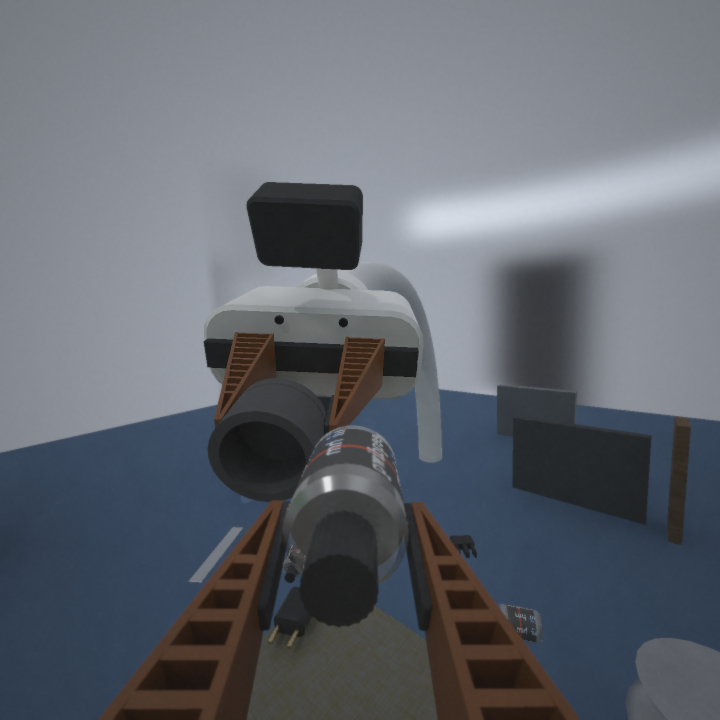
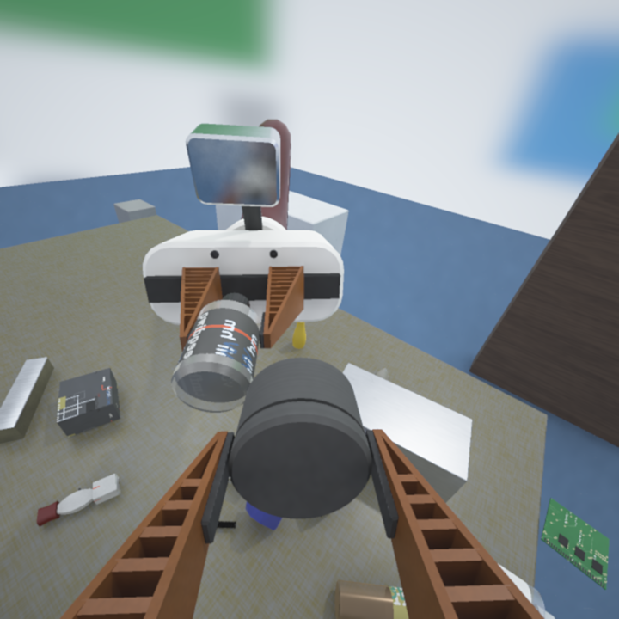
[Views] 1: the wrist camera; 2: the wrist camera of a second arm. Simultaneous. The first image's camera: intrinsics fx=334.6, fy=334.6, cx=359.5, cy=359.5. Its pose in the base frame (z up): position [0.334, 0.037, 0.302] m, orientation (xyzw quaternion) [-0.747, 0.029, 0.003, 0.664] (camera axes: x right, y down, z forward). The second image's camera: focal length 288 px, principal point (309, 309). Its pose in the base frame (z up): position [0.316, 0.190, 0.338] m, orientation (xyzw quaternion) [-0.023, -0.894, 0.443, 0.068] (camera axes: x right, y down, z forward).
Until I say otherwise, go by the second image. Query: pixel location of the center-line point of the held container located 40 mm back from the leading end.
(233, 314)
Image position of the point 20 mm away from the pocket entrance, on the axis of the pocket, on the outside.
(300, 368)
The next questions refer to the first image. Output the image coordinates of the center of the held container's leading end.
(353, 464)
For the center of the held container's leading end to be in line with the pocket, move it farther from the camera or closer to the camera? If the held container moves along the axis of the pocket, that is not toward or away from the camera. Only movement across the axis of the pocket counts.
Farther
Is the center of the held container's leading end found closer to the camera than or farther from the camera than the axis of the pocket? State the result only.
Closer
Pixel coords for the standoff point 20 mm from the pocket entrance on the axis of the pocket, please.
(237, 510)
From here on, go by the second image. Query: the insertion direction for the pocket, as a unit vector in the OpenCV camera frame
[0.03, 0.38, -0.93]
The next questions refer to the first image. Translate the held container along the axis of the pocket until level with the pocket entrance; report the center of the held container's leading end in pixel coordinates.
(353, 458)
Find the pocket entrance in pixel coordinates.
(262, 459)
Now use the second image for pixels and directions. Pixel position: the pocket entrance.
(300, 404)
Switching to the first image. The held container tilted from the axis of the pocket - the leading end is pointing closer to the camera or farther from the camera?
Farther
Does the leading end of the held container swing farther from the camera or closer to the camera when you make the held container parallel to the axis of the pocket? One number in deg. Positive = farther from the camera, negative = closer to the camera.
-15
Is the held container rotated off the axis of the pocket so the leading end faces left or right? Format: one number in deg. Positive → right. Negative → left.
4
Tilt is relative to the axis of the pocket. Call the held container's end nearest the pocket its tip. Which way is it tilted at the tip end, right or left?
right
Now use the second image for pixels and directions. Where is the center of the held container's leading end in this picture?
(210, 393)
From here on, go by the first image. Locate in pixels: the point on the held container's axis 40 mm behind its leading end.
(342, 559)
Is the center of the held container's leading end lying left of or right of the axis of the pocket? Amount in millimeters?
Right, 26.8 mm
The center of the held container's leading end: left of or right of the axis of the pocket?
Right
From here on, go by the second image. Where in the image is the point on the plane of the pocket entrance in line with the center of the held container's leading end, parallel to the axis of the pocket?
(207, 399)
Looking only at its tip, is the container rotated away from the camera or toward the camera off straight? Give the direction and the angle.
Away from the camera, 15°
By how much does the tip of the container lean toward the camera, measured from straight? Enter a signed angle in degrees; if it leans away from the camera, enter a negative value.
-15°
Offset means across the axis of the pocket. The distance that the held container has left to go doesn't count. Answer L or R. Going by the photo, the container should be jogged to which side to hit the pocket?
R
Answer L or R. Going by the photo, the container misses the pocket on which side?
L
